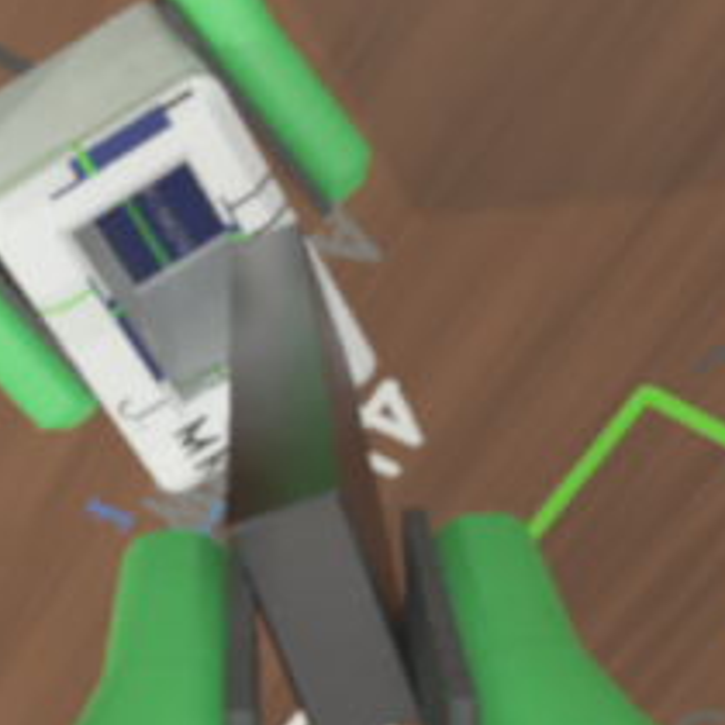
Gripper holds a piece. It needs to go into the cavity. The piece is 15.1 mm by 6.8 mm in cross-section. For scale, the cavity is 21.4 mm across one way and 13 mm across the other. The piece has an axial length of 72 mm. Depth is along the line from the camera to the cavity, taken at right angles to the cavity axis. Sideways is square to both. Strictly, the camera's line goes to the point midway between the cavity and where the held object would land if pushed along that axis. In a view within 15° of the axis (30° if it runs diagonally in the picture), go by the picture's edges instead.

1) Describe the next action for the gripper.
Swing the piece's back end 7° right and 12° away from the camera, pivoting on its tip. Roll it 9° counterclockwise, as seen from its back end. Shift the piece 8.0 mm left and 5.3 mm towards the camera. Then push it straight in.

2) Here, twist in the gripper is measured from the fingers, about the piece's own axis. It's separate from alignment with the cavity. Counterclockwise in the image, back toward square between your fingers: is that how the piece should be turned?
No

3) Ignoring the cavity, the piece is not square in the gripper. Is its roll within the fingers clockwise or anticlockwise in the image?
Anticlockwise

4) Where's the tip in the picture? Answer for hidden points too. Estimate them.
(292, 305)

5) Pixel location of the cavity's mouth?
(188, 291)

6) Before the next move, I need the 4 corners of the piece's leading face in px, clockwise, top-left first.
(231, 244), (298, 218), (351, 365), (286, 388)

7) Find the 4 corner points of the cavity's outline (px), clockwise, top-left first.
(70, 236), (189, 161), (297, 342), (186, 410)

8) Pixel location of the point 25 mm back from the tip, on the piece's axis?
(301, 381)

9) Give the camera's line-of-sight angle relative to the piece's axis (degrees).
14

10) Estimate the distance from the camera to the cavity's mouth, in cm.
16.2 cm

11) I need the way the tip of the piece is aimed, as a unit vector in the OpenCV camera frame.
[-0.04, -0.42, 0.91]

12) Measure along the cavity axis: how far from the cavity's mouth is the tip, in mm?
3.2 mm

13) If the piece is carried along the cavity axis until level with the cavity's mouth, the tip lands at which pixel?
(284, 293)

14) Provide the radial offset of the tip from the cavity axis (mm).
9.6
